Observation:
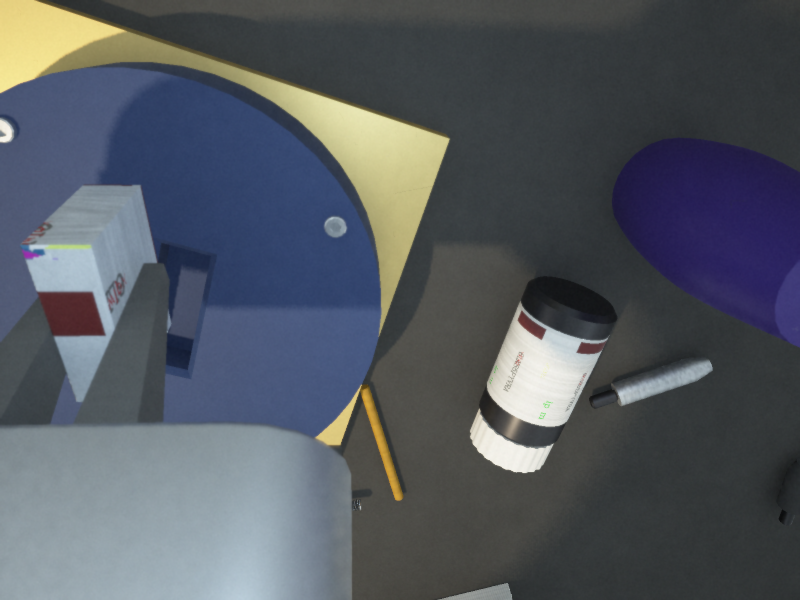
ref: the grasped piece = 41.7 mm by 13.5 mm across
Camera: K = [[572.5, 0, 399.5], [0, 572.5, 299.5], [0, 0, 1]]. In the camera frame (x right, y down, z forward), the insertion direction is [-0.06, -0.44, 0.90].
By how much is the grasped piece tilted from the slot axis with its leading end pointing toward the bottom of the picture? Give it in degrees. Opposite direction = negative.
-7

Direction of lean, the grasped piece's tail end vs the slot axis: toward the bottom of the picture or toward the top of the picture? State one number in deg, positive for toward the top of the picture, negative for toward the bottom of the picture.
-7

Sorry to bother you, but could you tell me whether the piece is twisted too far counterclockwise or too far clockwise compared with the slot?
Counterclockwise

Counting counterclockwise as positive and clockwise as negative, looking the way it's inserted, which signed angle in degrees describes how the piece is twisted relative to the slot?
17°

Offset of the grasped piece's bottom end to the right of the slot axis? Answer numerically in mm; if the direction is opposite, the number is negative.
-0.3

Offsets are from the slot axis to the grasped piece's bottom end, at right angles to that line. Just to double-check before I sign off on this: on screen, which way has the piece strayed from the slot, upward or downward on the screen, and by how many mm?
Upward, 26.7 mm

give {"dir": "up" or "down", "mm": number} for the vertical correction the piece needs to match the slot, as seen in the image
{"dir": "down", "mm": 26.7}
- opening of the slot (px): (173, 312)
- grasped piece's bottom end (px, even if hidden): (131, 258)
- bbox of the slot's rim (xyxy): [139, 244, 209, 373]
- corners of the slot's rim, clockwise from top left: (159, 244), (209, 258), (186, 373), (139, 362)
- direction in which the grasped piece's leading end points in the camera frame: [-0.06, -0.54, 0.84]
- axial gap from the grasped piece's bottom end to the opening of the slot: 20.5 mm
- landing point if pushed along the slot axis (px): (156, 232)
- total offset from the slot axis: 26.7 mm
